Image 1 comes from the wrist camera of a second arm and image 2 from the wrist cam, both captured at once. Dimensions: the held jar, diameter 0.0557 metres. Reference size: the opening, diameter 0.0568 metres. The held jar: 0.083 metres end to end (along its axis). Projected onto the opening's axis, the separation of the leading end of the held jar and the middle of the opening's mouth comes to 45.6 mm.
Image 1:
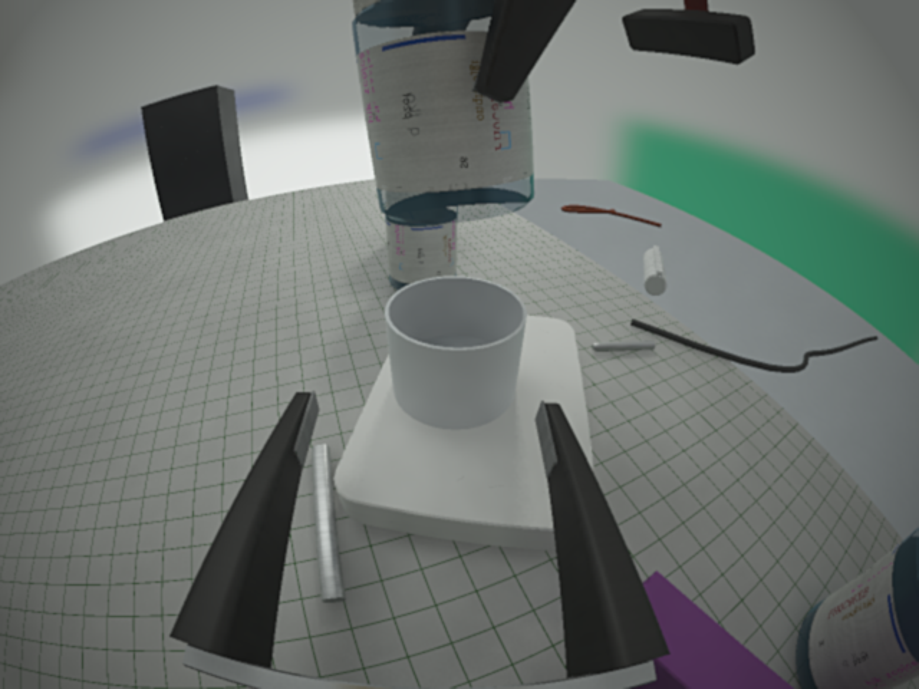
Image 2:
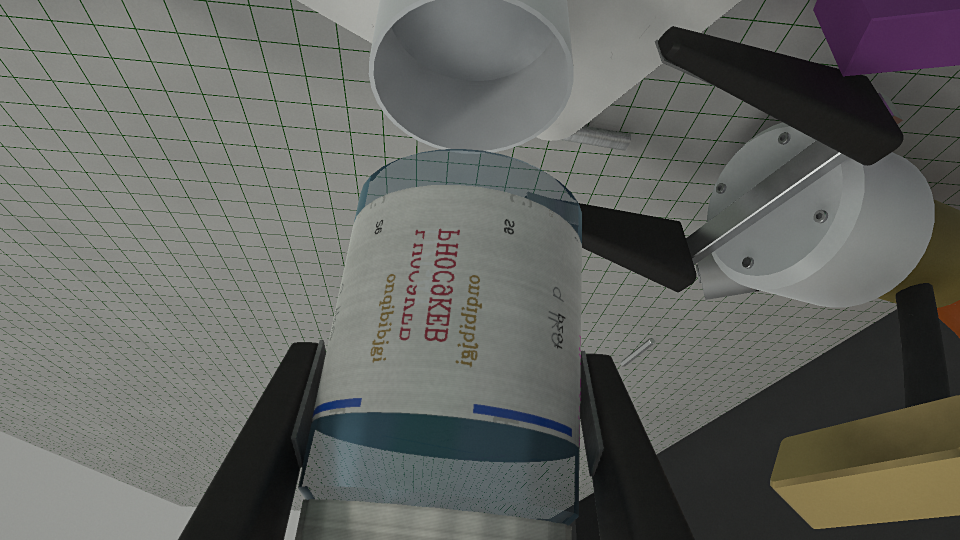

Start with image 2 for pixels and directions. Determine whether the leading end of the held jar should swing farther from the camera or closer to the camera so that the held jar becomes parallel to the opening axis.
farther
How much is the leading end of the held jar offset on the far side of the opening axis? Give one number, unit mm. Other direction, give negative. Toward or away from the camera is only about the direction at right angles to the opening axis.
+1.0
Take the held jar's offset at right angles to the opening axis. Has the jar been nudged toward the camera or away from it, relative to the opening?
Away from it
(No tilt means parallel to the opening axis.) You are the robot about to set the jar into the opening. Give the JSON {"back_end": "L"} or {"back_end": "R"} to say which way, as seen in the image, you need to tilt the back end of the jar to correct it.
{"back_end": "R"}
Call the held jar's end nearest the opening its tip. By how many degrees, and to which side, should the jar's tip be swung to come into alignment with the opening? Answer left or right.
4 degrees, left
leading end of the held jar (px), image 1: [457, 202]
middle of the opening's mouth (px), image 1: [456, 307]
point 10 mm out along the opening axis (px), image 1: [456, 286]
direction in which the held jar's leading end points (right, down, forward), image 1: [0.10, 0.81, 0.57]
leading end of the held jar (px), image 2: [471, 212]
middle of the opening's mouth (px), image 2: [471, 84]
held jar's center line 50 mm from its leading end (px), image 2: [449, 410]
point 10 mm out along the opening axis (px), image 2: [470, 109]
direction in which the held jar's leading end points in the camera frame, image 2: [0.09, -0.90, 0.43]
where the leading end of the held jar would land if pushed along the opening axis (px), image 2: [475, 87]
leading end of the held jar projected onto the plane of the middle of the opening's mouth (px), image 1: [455, 309]
